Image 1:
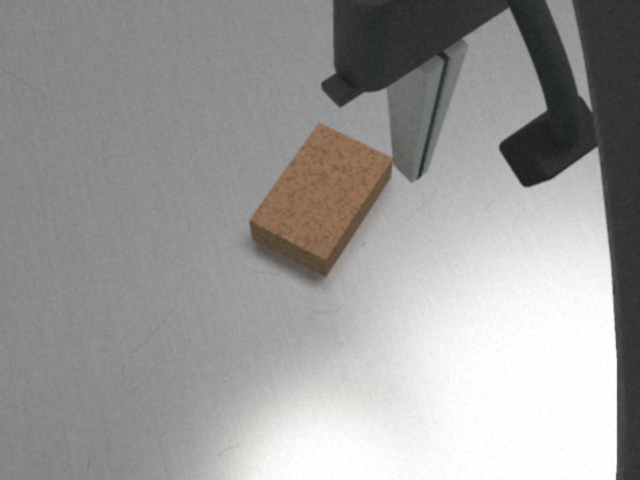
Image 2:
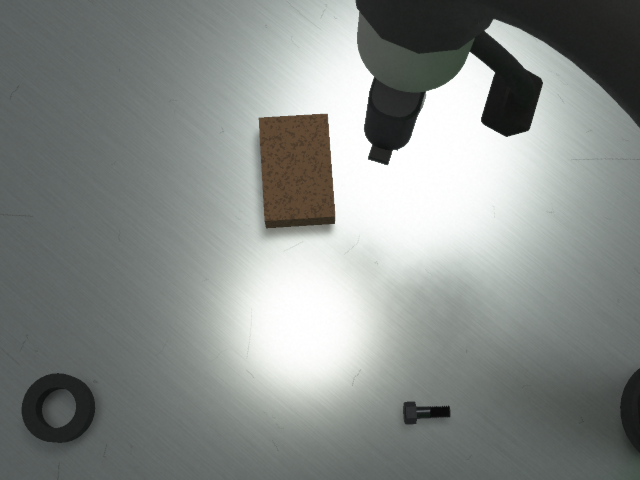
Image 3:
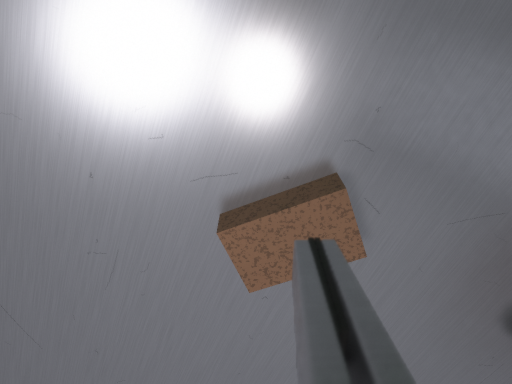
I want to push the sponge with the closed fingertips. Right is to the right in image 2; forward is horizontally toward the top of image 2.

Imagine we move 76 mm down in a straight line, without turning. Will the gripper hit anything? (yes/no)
no
